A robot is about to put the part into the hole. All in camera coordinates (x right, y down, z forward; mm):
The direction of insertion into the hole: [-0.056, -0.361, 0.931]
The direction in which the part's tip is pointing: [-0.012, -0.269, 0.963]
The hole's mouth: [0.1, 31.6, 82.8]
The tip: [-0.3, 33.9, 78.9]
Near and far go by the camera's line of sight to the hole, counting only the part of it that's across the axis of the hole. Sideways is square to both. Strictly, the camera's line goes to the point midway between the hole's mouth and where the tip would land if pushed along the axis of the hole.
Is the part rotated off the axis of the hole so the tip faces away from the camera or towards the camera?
Away

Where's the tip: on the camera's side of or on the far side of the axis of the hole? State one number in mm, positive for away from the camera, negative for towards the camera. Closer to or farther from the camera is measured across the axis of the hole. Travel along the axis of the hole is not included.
0.7

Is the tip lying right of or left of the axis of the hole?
Left

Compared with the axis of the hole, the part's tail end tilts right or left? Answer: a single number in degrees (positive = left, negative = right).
2
